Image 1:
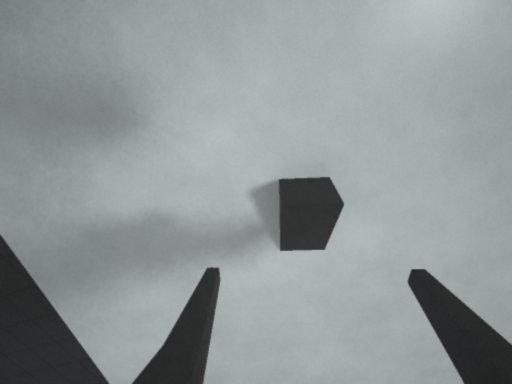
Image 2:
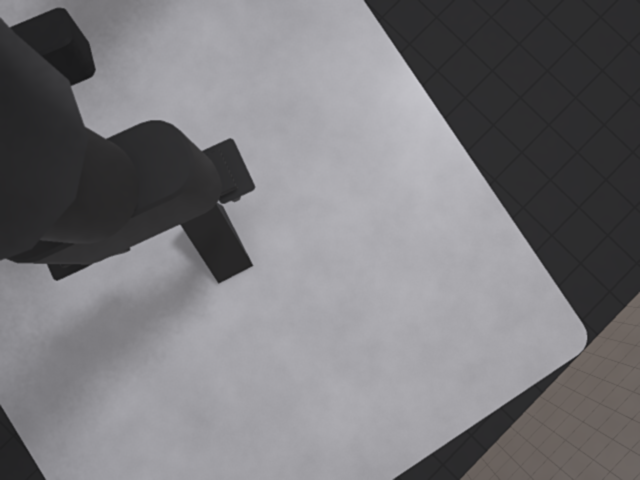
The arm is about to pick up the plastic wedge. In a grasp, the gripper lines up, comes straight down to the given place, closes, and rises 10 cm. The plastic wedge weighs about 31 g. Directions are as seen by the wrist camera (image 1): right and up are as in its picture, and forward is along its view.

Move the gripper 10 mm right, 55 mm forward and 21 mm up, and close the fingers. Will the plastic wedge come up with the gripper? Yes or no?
Yes
